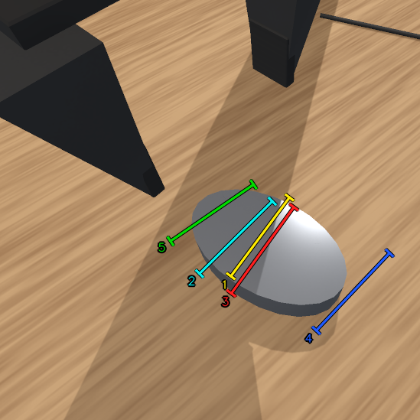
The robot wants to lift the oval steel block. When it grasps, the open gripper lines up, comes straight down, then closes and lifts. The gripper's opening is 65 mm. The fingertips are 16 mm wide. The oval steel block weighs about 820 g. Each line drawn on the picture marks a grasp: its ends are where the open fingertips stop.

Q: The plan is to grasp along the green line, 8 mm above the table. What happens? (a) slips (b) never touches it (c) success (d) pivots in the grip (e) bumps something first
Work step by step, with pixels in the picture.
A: Open fingertips: (170, 241) and (253, 184)
Way in: clear.
The fingers overlap it by 16 mm from their tips.
They meet a corner or a slope.
That's too steep for friction to hold.
Answer: a
